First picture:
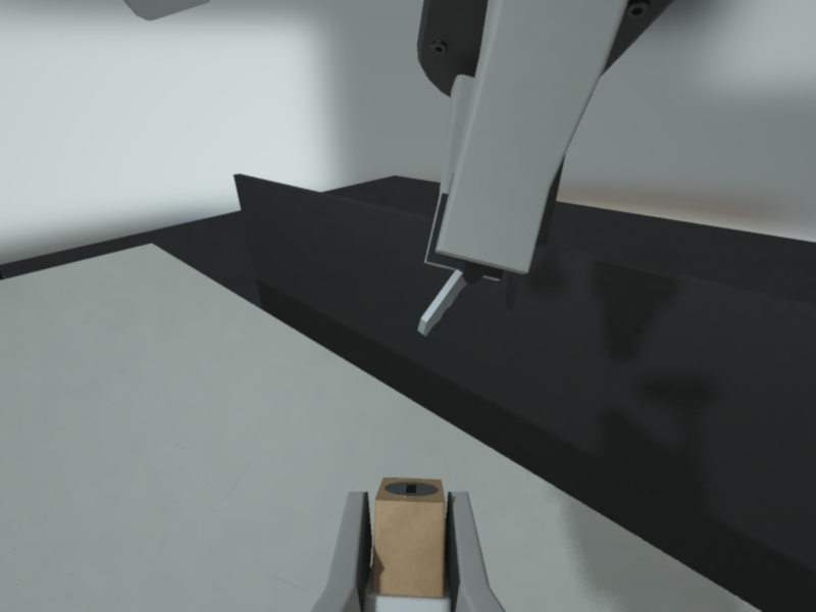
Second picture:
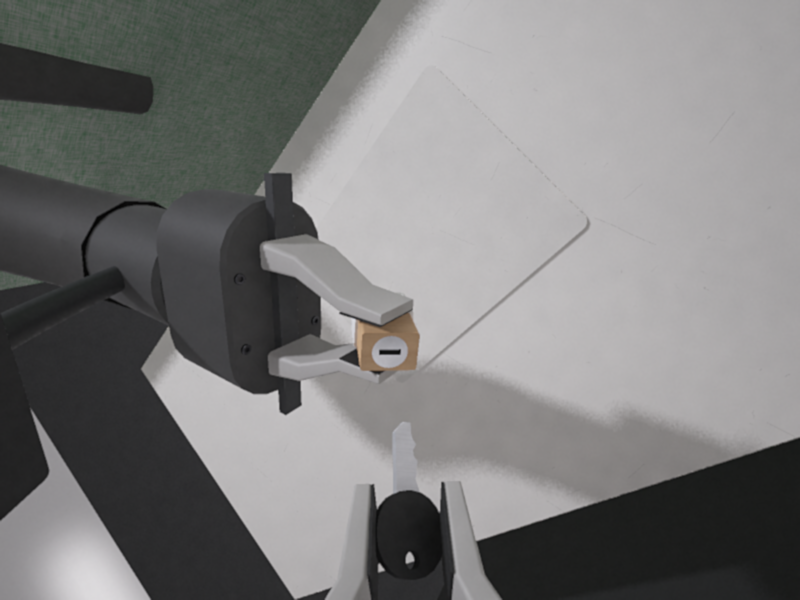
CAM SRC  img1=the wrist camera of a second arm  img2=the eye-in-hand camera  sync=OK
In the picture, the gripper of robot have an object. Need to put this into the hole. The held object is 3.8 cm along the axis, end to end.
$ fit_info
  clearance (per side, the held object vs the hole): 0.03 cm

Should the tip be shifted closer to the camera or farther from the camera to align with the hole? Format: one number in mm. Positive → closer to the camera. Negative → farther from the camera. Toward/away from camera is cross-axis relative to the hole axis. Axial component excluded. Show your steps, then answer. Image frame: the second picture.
The second picture: tip at (405, 423), hole at (390, 352)
The first picture: tip at (421, 333), hole at (411, 488)
Let g be the gap along the axis, d the offset away from the second picture's camera, and s the offset to the right in the second picture
s ≈ -1.3 mm
In the second picture it looks 21.5 mm out along the axis: 0.51 g + 0.86 d + 0.01 s = 21.5
In the first picture it looks 38.6 mm out along the axis: 0.97 g + 0.07 d + 0.23 s = 38.6
Solving: g = 40.0 mm, d = 1.3 mm
Answer: 1.3

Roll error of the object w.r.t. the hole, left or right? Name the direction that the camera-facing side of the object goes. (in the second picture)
Right

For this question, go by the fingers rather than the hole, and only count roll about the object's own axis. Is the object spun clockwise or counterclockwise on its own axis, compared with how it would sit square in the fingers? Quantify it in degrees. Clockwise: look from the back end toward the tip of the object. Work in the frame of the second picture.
Clockwise, 30°

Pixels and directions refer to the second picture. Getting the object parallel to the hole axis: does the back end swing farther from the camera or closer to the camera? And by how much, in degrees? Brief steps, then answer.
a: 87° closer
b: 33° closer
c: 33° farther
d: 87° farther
If it were straight, the object would be seen about 40° from end-on
It's seen about 73° from end-on
Its back end leans 73 - 40 = 33° farther from the camera, so its tip points closer to the camera
Answer: b

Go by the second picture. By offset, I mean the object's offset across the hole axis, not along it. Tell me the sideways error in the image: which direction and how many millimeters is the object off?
Left, 1.3 mm

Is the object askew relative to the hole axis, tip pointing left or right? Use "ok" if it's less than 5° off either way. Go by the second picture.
Right

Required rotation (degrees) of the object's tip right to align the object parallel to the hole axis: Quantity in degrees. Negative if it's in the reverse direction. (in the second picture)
-13
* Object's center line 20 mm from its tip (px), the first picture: (464, 273)
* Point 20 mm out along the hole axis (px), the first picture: (413, 408)
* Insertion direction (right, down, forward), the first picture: [-0.03, 0.99, -0.17]
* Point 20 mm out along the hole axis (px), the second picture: (398, 381)
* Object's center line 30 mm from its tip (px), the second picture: (409, 540)
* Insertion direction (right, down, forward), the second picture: [-0.16, -0.37, 0.91]
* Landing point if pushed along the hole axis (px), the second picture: (387, 355)
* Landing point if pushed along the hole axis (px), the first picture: (417, 489)

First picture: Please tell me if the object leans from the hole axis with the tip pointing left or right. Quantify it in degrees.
Left, 34°
